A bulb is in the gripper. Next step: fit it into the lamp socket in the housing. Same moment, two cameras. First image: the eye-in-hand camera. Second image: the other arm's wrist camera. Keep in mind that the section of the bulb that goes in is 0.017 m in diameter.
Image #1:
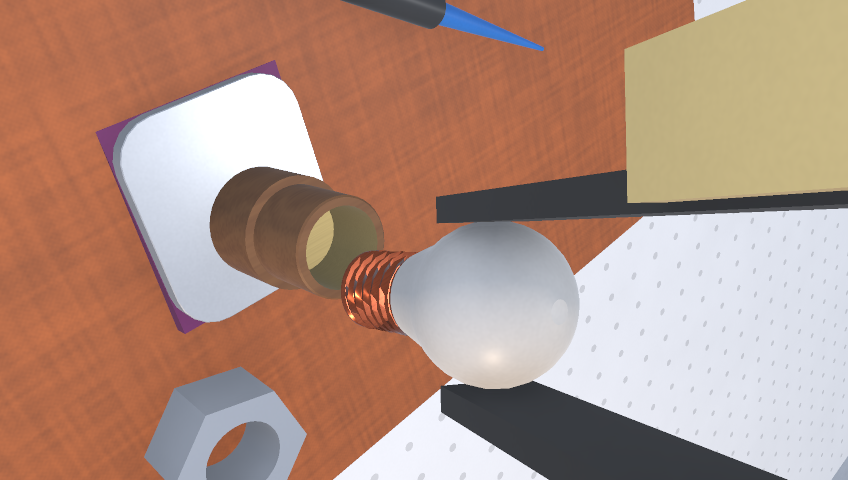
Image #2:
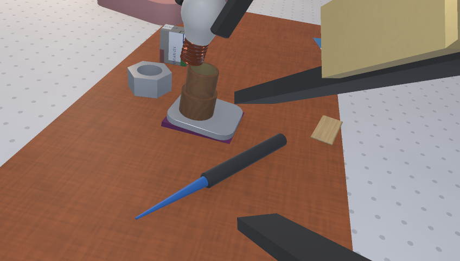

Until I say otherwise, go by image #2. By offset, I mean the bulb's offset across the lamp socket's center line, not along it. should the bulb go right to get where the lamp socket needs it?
yes
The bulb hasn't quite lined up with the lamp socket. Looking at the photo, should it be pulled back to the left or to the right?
It should be pulled back to the right.
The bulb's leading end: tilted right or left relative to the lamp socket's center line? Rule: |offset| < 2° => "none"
Left
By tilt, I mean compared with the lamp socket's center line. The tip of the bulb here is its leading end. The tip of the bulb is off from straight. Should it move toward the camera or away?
toward
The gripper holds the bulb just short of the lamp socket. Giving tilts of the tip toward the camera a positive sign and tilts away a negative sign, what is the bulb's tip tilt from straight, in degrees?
-6°
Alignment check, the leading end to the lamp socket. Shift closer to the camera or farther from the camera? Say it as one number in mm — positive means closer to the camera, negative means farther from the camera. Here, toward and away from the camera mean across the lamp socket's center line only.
1.6
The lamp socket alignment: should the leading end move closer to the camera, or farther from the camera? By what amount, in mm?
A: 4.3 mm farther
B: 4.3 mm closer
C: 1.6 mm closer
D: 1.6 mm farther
C
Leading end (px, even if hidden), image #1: x=371, y=288
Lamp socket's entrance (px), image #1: x=342, y=248
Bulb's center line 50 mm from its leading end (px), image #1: x=556, y=311
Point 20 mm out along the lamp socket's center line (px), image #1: x=402, y=267
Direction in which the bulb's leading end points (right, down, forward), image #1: [-0.66, -0.03, 0.75]
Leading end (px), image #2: x=191, y=59
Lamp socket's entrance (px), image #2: x=203, y=68
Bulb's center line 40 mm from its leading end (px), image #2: x=206, y=6
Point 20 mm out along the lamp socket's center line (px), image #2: x=208, y=42
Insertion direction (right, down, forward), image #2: [-0.20, 0.79, 0.57]
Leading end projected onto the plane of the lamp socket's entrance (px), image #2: x=190, y=65
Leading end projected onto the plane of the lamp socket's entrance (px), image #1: x=358, y=284
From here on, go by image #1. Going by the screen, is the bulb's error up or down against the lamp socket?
The error is down on the screen.
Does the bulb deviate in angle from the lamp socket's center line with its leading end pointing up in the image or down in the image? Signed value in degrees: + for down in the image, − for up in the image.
9
